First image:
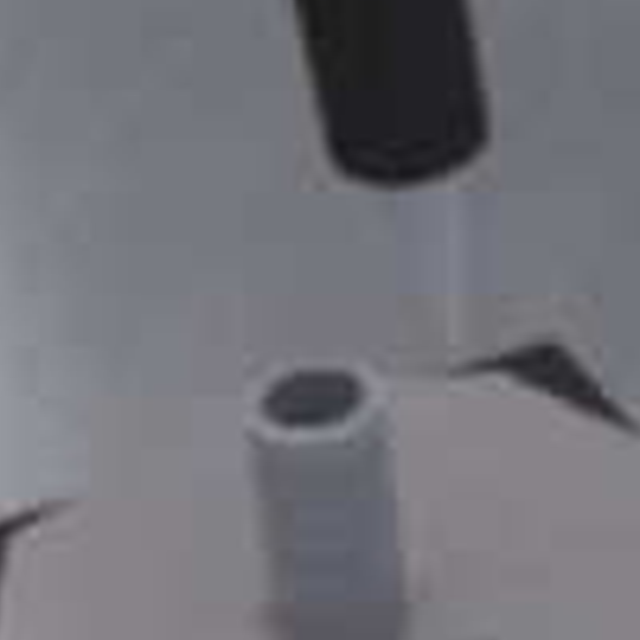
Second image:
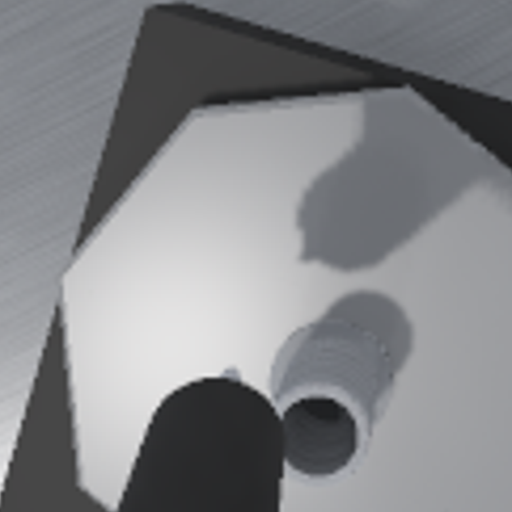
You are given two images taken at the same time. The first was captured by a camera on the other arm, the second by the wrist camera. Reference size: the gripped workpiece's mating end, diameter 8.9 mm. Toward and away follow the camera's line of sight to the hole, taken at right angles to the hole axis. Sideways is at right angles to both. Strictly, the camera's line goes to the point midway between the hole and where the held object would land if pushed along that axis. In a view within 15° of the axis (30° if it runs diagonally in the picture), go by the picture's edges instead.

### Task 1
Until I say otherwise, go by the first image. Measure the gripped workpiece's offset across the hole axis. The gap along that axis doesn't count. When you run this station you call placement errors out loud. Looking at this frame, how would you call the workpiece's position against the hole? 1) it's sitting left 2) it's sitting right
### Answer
2
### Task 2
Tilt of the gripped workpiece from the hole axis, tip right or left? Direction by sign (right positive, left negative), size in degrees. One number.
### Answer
5
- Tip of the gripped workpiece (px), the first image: (451, 340)
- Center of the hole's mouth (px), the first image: (313, 397)
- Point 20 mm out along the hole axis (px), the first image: (286, 211)
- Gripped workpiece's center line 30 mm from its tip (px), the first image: (391, 50)
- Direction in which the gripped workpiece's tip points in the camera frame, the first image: [0.11, 0.84, 0.53]
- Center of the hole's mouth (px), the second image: (317, 436)
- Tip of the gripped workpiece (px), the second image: (231, 374)
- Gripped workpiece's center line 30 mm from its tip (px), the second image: (207, 481)
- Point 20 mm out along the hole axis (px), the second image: (300, 500)
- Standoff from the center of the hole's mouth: 5.8 mm
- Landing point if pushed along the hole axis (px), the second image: (239, 360)
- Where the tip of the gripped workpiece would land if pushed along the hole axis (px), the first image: (456, 392)
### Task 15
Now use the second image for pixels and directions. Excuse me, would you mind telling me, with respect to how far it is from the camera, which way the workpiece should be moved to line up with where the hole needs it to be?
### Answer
Farther from the camera
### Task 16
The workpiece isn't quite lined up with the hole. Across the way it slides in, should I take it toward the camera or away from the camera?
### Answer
away
